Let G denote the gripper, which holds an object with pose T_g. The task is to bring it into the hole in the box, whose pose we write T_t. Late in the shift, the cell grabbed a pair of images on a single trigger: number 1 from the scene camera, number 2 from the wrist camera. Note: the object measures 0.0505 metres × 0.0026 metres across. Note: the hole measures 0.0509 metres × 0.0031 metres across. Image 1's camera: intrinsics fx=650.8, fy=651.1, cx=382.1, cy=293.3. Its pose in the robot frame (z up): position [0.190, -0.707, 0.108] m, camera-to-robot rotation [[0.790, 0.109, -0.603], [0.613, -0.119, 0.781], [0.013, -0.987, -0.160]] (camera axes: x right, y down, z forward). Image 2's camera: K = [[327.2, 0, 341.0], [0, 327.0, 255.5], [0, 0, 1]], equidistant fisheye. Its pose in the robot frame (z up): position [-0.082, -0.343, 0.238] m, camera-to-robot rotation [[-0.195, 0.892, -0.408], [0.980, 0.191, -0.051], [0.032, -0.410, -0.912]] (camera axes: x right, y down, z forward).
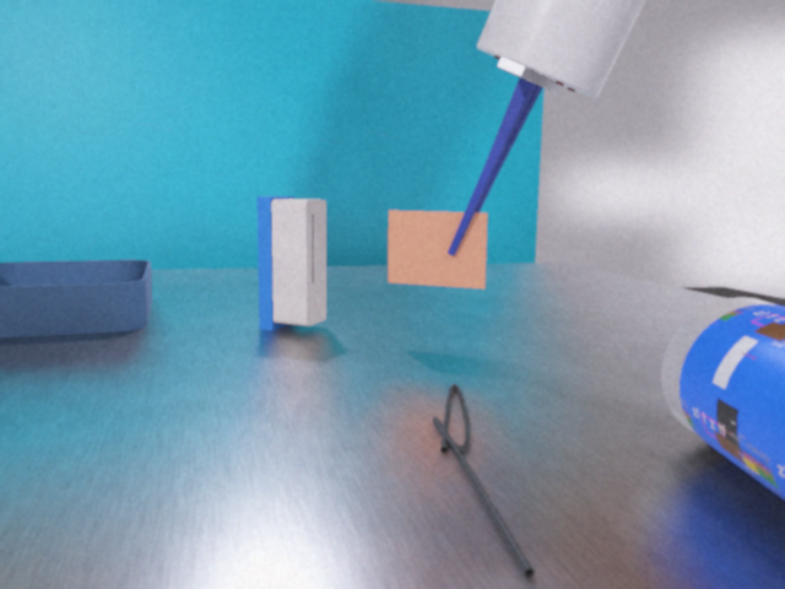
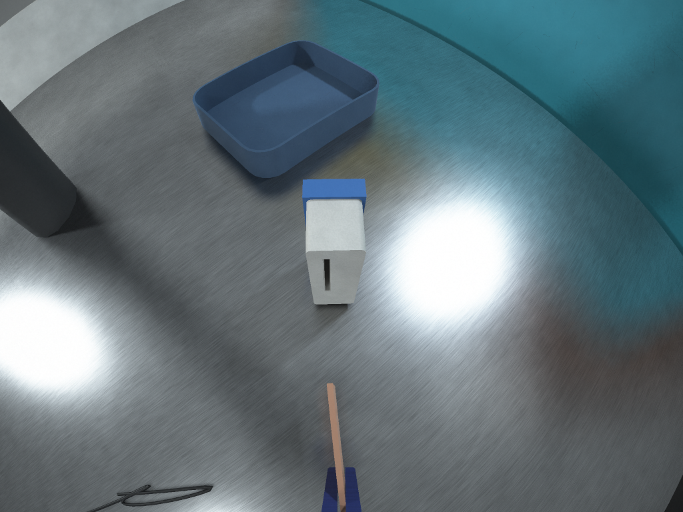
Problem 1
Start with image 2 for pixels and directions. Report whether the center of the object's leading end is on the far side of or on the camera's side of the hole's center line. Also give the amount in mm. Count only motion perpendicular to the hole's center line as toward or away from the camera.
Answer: 4.9 mm to the camera's side

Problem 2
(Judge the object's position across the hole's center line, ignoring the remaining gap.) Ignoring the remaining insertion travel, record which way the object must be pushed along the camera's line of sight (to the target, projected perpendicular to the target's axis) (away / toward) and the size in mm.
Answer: Away, 4.9 mm

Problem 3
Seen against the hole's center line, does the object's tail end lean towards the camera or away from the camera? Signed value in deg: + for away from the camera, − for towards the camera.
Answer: 0

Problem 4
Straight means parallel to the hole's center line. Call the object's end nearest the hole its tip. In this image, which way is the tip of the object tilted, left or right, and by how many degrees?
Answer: Left, 4 degrees
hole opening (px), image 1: [313, 249]
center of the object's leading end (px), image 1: [389, 246]
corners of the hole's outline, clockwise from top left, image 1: [312, 214], [314, 214], [314, 283], [312, 283]
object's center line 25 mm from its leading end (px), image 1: [423, 248]
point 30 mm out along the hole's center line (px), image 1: [349, 251]
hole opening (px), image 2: [327, 277]
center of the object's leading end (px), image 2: [331, 384]
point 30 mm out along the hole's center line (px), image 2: [328, 328]
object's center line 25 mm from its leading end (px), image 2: [336, 432]
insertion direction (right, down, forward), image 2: [-0.04, -0.91, 0.41]
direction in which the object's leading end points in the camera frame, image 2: [-0.10, -0.91, 0.41]
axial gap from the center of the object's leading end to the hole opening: 60.9 mm
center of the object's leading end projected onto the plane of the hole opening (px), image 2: [328, 274]
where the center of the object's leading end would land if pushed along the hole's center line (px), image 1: [313, 242]
